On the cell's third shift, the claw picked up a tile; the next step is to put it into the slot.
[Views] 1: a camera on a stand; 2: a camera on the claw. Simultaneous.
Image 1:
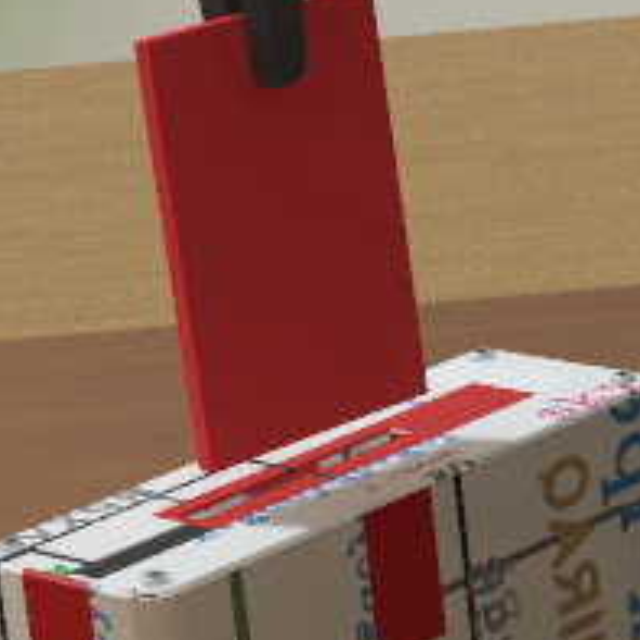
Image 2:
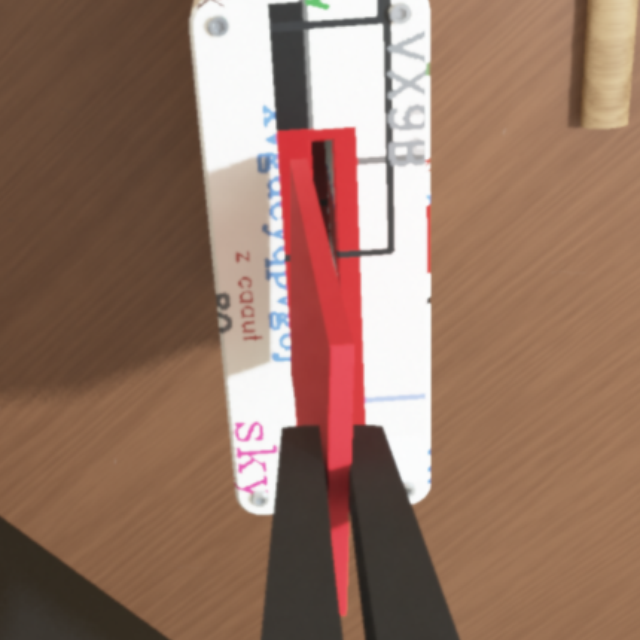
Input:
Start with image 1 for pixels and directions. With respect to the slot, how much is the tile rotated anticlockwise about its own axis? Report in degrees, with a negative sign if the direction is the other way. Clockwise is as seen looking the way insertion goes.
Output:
-3.3
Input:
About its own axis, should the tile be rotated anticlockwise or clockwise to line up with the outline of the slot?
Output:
anticlockwise
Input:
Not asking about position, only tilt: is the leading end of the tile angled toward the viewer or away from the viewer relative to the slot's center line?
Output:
toward
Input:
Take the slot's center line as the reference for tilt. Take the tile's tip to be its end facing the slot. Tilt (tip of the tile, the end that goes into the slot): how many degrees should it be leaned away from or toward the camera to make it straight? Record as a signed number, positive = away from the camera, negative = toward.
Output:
1.9°
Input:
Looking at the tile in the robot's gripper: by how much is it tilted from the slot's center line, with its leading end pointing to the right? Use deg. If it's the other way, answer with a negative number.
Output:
1.5
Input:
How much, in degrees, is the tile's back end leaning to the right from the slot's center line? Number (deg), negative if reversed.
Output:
-1.5
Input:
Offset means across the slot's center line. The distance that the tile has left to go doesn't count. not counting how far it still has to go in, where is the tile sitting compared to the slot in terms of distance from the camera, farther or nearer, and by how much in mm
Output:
nearer, 4.7 mm
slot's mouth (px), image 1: (297, 472)
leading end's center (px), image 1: (316, 431)
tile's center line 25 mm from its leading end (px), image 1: (294, 281)
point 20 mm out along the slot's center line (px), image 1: (282, 354)
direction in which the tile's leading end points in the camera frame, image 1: [0.12, 0.97, 0.23]
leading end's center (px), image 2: (298, 269)
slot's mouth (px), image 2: (326, 251)
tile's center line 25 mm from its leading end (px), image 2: (309, 333)
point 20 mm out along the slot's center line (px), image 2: (333, 297)
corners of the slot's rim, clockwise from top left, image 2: (310, 142), (331, 140), (341, 351), (321, 352)
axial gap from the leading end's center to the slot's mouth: 7.9 mm
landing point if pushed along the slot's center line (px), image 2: (296, 252)
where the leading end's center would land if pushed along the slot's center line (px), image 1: (322, 478)
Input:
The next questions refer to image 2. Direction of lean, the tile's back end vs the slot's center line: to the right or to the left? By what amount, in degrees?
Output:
2.4° right
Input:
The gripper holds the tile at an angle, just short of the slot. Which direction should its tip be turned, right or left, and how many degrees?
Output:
Right, 2.4 degrees
